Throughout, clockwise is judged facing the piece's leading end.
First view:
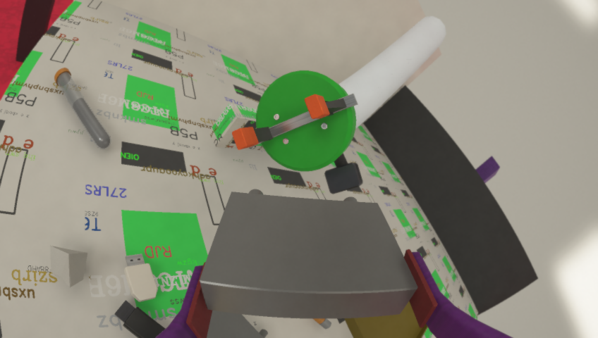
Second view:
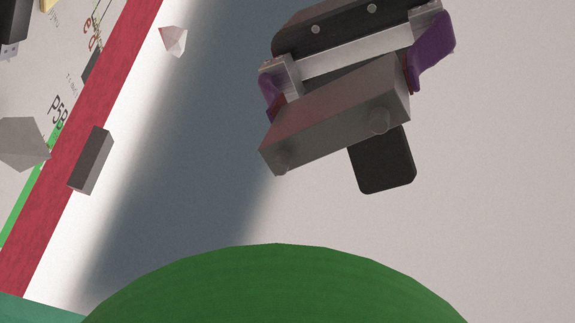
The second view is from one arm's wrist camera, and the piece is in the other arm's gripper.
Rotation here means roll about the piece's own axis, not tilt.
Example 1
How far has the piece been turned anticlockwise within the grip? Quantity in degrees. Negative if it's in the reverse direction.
9
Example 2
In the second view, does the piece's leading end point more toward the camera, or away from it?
Toward
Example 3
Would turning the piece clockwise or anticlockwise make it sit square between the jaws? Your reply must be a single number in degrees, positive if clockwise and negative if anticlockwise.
9
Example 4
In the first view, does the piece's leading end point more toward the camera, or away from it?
Away
